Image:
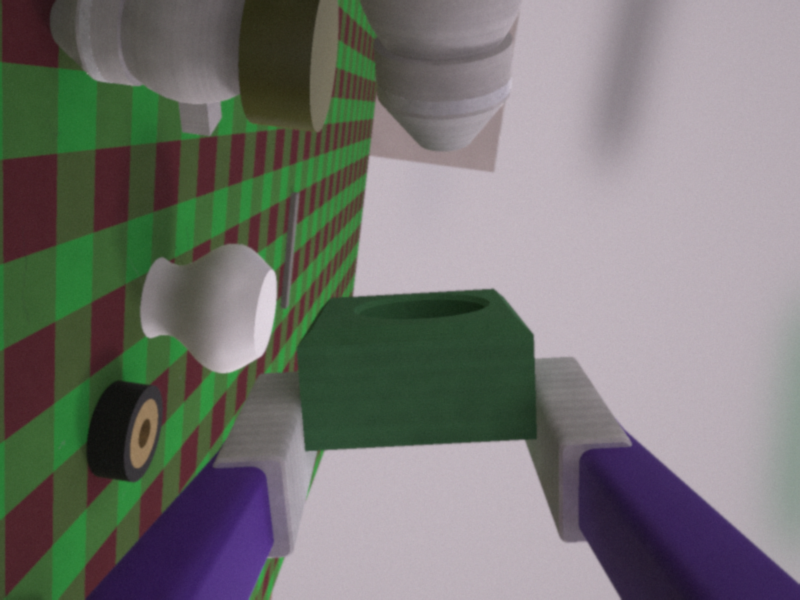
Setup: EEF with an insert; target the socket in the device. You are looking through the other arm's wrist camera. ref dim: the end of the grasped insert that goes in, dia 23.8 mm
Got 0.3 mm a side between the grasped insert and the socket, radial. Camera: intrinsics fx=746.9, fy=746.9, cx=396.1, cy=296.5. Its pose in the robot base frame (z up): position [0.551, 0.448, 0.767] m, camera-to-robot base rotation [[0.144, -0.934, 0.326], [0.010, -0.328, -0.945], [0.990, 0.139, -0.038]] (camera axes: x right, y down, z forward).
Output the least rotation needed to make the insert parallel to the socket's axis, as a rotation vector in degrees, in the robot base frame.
[-5, -1, -28]
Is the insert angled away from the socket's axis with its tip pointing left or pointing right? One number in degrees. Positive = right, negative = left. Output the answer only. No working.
-1
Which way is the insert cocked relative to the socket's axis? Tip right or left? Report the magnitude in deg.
left, 1 degree
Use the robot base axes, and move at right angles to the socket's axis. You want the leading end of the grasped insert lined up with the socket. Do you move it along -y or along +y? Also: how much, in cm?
+y, 0.01 cm
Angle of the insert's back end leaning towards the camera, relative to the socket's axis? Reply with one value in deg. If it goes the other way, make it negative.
28
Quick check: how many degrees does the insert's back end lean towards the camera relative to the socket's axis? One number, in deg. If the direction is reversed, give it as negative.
28
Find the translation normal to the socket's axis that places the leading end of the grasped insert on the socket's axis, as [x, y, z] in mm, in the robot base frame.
[-1.4, 0.1, -5.8]
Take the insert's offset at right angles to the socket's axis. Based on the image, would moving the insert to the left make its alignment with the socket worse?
No
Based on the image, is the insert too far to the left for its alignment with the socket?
No
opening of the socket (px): [421, 305]
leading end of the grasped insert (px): [444, 139]
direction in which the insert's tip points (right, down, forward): [0.05, 0.79, 0.61]
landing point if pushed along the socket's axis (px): [452, 303]
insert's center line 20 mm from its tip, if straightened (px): [438, 27]
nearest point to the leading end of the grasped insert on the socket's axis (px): [412, 140]
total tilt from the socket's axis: 28 degrees
